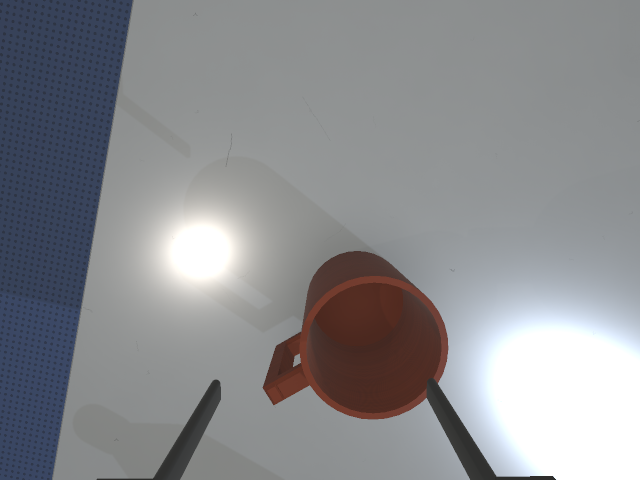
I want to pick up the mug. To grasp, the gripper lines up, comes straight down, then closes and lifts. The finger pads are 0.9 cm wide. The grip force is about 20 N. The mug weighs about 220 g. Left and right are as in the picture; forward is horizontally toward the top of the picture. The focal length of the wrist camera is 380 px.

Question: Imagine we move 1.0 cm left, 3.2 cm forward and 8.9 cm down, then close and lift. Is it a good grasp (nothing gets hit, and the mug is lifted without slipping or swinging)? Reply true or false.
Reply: false

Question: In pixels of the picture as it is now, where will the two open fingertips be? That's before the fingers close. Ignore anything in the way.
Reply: (242, 267) and (370, 266)

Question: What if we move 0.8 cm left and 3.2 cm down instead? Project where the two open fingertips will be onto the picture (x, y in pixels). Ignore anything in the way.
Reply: (222, 355) and (390, 354)

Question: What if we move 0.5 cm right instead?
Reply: (235, 389) and (440, 388)
